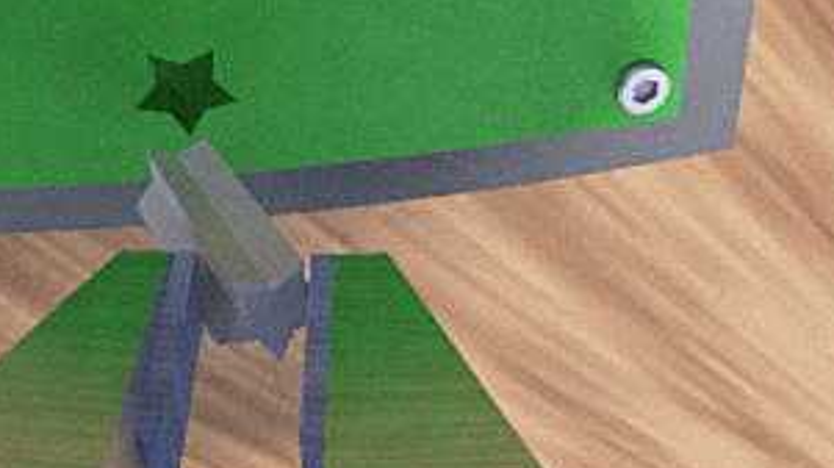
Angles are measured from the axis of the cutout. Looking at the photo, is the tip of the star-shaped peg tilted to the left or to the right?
To the left.

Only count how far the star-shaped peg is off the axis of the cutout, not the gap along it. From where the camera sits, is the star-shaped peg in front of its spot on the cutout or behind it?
behind

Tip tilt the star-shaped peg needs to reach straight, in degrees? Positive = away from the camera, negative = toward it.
-9°

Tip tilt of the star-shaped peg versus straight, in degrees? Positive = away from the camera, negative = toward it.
+9°
